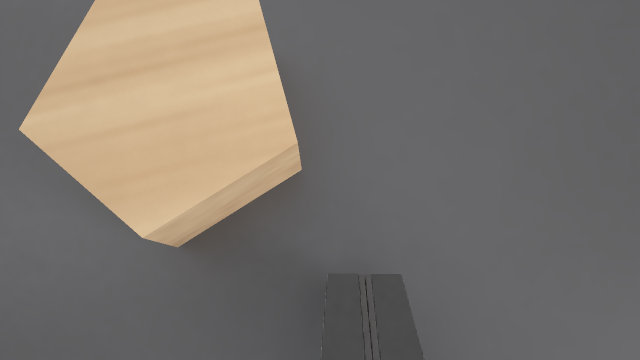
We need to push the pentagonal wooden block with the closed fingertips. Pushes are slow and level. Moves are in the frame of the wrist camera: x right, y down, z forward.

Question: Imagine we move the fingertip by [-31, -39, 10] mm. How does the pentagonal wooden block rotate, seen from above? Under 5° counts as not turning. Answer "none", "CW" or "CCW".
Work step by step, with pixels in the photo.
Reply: The push goes from [362, 296] to [237, 132].
In the photo, it goes mostly up.
The center of mass is at [180, 113].
The push's line passes right of the center of mass.
Pushing up, right of the center of mass, turns it counterclockwise.
Answer: CCW
